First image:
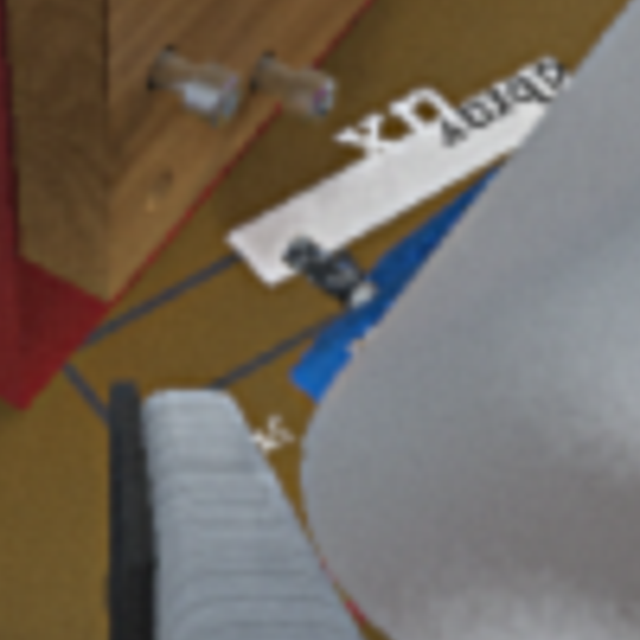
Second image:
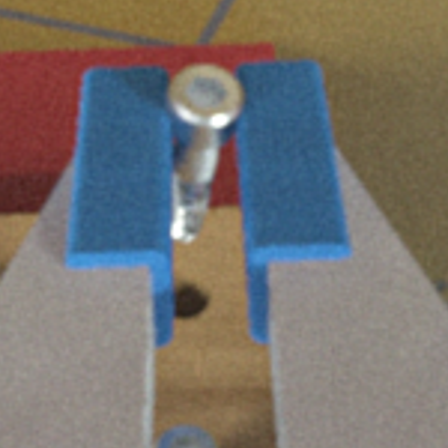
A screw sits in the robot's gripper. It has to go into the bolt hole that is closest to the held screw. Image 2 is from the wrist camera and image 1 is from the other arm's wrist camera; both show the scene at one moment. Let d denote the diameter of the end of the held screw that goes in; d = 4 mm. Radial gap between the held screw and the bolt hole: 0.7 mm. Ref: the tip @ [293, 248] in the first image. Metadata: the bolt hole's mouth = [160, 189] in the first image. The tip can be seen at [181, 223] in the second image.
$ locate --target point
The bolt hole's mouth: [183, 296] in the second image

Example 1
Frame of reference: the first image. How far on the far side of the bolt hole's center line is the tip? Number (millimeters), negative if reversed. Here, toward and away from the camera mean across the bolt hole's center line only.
-2.2
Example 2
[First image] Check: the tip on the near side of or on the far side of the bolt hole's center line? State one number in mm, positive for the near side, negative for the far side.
+2.2
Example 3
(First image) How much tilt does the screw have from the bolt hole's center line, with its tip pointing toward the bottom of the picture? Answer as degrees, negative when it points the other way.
-7
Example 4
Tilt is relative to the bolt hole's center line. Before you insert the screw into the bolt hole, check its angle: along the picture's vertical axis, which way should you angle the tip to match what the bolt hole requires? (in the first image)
Down
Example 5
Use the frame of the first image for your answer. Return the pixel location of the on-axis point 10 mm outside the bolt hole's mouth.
[234, 228]
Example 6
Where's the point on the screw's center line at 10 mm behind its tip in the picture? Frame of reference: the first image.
[363, 297]
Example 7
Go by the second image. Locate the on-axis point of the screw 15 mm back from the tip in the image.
[199, 128]
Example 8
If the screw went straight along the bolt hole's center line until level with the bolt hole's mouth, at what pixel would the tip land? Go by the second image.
[186, 318]
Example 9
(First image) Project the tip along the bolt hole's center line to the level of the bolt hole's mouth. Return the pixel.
[159, 177]
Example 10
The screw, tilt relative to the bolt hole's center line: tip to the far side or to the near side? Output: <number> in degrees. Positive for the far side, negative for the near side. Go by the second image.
0
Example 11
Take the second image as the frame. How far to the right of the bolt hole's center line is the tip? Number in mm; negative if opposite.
+0.1
